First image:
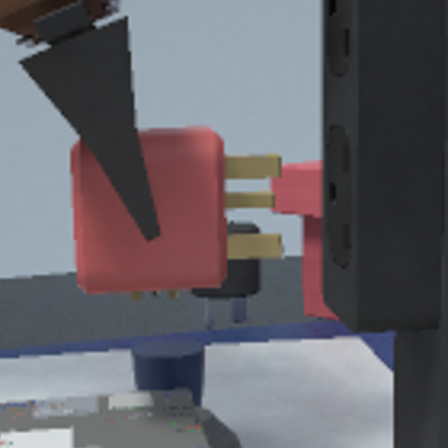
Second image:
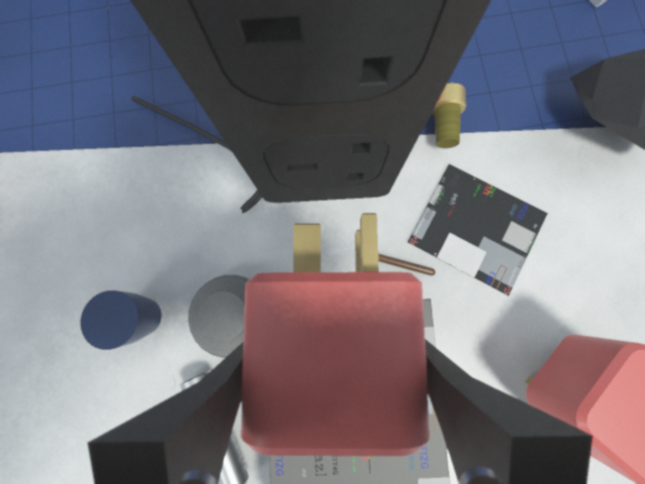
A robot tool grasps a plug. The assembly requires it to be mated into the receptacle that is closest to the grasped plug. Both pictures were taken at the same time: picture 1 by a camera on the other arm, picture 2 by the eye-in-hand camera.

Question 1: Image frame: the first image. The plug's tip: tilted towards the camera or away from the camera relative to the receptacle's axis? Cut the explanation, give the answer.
Towards

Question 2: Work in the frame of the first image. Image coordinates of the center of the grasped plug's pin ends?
(277, 201)

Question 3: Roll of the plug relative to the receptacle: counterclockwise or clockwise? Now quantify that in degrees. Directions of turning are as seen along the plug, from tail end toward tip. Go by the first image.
0 degrees

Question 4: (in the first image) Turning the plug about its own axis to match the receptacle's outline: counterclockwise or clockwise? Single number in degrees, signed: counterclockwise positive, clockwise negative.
0

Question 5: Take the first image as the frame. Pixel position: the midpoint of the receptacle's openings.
(338, 195)

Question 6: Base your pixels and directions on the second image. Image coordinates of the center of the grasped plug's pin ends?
(332, 224)

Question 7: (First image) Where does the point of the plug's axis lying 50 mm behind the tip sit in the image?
(99, 209)

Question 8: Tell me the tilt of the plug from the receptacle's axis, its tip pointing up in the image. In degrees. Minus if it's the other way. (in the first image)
0

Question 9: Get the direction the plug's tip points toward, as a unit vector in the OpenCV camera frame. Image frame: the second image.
[0.00, -0.99, 0.16]

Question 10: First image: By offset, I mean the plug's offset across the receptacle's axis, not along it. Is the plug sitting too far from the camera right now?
No

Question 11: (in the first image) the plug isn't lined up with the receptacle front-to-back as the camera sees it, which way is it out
forward, toward the camera

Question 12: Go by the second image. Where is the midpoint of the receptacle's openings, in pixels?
(326, 166)

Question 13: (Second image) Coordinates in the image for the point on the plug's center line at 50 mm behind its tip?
(334, 401)

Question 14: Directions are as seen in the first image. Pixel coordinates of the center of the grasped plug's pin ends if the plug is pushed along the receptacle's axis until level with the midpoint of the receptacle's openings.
(339, 199)

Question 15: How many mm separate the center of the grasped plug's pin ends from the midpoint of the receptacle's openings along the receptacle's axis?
17.8 mm

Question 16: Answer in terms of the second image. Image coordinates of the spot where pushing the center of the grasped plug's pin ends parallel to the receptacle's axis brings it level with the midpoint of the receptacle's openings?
(329, 167)

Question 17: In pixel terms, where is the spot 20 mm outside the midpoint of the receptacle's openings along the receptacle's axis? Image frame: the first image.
(269, 197)

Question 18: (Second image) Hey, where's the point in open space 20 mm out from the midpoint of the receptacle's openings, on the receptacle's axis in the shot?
(330, 230)

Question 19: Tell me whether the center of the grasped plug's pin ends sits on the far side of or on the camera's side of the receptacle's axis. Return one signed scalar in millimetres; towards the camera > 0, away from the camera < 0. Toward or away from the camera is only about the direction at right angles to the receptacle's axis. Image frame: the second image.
-1.2

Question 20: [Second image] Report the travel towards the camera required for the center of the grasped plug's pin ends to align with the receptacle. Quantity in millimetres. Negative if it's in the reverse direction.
1.2
